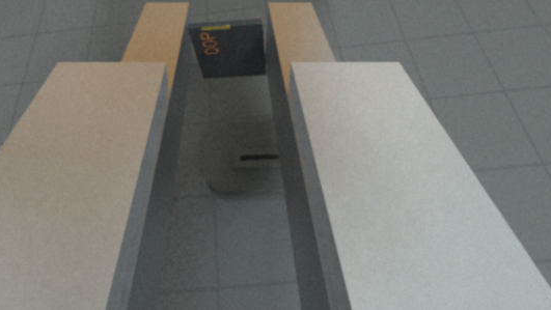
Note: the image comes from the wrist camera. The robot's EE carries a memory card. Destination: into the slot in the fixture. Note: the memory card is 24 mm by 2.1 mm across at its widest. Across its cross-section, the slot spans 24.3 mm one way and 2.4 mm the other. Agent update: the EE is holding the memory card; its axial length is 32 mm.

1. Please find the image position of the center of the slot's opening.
(267, 156)

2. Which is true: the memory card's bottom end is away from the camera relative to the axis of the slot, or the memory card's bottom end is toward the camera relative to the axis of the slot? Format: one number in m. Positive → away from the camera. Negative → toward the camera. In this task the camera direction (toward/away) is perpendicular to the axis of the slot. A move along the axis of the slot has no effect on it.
+0.0174

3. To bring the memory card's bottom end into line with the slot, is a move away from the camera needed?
no

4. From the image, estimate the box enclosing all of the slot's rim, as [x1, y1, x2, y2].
[240, 153, 295, 160]

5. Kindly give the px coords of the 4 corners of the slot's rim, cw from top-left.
(240, 155), (294, 153), (295, 158), (240, 160)

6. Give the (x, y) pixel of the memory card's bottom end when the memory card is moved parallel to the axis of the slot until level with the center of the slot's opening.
(244, 123)

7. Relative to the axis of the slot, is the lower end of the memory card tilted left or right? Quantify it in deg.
0°

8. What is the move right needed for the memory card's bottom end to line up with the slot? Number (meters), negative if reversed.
+0.0084

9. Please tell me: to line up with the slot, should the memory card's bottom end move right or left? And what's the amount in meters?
0.0084 m right

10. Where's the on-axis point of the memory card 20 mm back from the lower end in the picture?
(228, 44)

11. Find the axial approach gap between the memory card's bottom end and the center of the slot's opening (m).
0.0448

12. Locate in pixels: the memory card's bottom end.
(234, 74)
